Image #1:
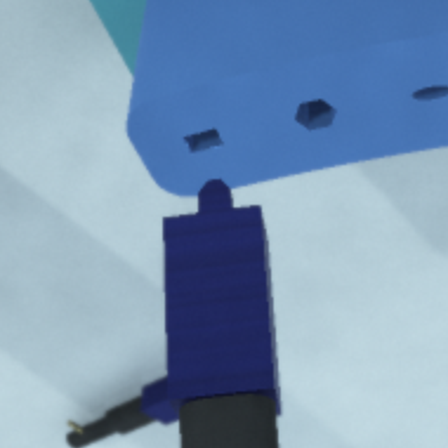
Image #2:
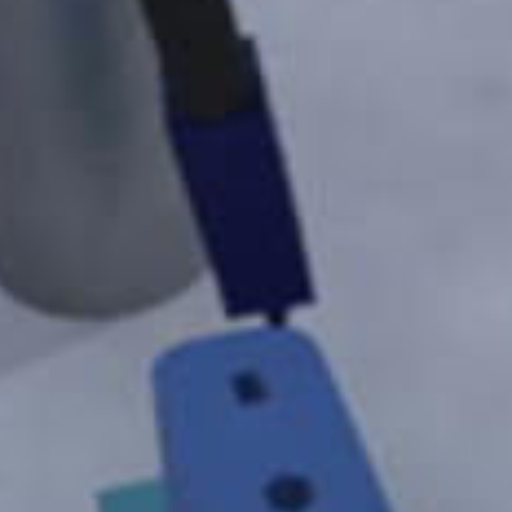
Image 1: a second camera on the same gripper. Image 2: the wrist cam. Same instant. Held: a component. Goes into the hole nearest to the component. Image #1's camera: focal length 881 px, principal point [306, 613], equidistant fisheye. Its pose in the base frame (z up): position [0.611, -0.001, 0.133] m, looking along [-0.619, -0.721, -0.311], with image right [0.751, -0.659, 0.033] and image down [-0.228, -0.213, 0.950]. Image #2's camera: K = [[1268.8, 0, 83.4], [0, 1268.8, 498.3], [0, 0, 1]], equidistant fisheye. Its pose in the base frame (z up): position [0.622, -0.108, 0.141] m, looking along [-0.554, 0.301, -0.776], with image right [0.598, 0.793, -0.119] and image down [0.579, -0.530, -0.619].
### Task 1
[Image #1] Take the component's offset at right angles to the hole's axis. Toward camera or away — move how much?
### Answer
3 mm away from the camera.

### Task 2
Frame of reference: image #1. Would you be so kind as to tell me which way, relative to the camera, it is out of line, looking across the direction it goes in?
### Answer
Toward the camera

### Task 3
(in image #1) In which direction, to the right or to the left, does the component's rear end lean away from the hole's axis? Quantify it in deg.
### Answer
right, 4.1°

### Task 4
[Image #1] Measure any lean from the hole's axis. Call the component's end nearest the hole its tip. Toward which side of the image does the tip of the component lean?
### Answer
Left

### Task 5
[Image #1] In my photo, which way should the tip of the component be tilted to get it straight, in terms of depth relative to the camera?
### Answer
Away from the camera

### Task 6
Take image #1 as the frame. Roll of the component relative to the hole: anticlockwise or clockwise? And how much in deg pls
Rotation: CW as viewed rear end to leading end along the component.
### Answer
clockwise, 10.7°

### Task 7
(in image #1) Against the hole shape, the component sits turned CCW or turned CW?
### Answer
CW
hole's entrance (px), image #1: [203, 141]
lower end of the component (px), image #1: [214, 181]
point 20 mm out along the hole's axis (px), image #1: [197, 258]
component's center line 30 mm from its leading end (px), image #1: [228, 423]
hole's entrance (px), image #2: [248, 387]
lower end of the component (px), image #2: [280, 321]
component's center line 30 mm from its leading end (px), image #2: [205, 64]
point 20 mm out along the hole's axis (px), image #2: [242, 235]
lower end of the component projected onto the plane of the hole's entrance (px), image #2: [280, 401]
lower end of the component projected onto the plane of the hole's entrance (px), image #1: [217, 121]

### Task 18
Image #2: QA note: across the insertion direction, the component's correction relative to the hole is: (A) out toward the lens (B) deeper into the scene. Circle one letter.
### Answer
B
